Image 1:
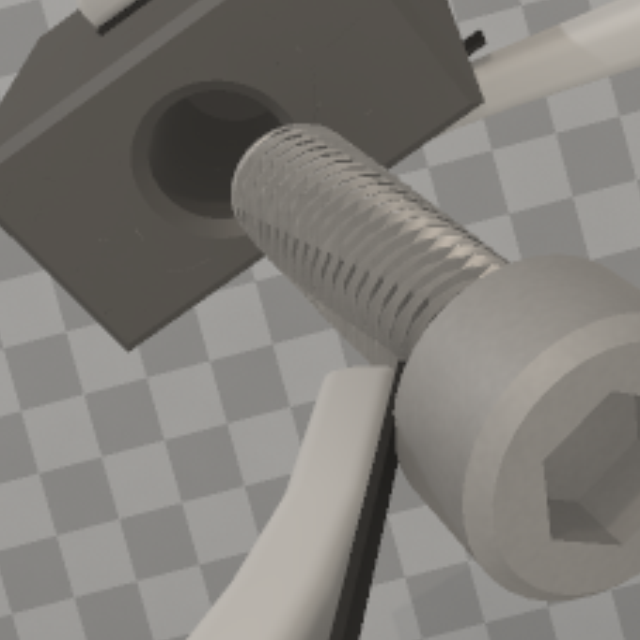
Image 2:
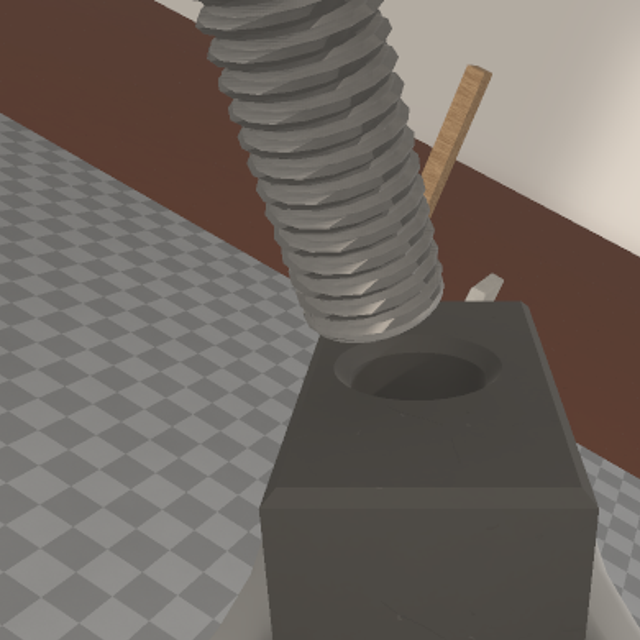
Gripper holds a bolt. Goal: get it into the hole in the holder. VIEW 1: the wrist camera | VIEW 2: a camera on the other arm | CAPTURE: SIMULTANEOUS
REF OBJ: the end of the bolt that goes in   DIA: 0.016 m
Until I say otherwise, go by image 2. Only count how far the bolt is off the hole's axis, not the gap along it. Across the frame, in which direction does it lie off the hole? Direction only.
left

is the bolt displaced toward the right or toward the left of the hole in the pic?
toward the left

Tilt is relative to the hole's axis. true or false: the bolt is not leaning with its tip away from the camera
false

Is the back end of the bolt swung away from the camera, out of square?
No

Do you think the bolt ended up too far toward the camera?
Yes

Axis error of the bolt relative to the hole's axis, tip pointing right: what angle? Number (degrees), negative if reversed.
+11

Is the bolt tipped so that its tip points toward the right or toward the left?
Its tip points toward the right.
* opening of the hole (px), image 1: [219, 161]
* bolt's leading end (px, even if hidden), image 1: [294, 185]
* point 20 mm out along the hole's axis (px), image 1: [209, 229]
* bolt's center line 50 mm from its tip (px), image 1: [502, 369]
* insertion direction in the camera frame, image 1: [-0.16, -0.39, 0.91]
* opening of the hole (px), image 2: [418, 364]
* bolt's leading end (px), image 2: [375, 299]
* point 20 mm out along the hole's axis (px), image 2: [417, 202]
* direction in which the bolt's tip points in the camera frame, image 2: [0.18, 0.71, 0.68]
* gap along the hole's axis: 11.0 mm
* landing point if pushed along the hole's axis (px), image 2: [377, 391]
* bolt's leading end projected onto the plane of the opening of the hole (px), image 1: [294, 151]
